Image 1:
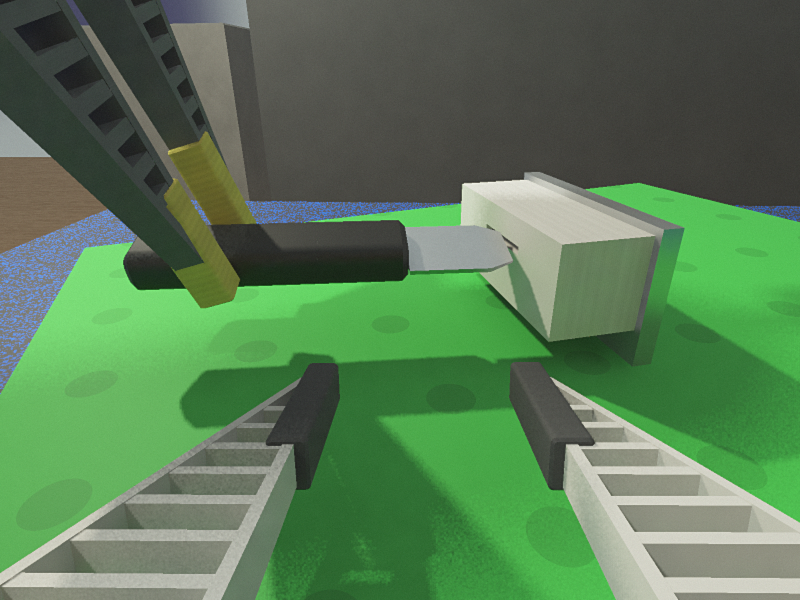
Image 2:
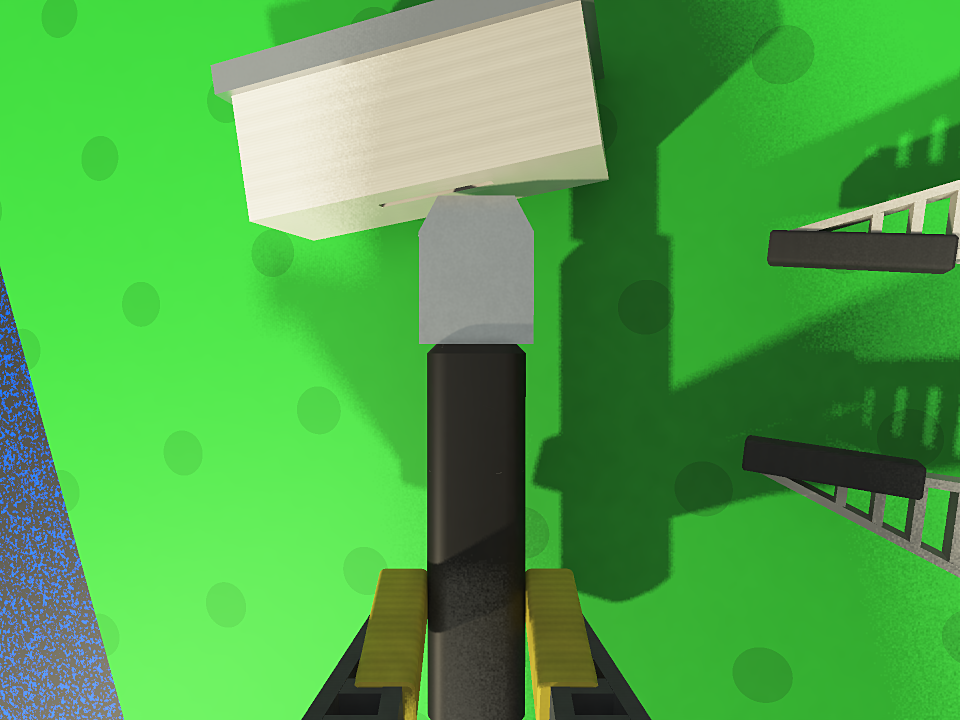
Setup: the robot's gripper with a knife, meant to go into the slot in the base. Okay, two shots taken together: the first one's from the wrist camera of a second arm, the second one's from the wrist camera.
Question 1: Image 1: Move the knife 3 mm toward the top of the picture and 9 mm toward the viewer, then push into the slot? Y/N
No. That move goes the wrong way. Swing the knife's rear end 3° toward the bottom of the picture and 8° toward the viewer, pivoting on its tip. Roll it 14° anticlockwise, as seen from its rear end. Move the knife 3 mm toward the top of the picture and 9 mm away from the viewer. Then push it straight in.
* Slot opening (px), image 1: (501, 238)
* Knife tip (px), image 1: (506, 246)
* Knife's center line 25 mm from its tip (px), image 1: (431, 248)
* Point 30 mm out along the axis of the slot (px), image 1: (418, 245)
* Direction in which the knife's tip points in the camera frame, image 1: [1.00, -0.04, 0.07]
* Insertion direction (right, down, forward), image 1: [0.97, -0.11, 0.20]
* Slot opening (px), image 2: (435, 194)
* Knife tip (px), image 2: (476, 196)
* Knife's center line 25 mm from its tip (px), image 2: (476, 308)
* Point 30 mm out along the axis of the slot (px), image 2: (454, 324)
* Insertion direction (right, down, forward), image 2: [-0.14, -0.99, 0.00]
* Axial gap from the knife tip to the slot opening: 2 mm
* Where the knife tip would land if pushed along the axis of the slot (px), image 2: (474, 185)
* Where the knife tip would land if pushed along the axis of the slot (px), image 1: (513, 245)
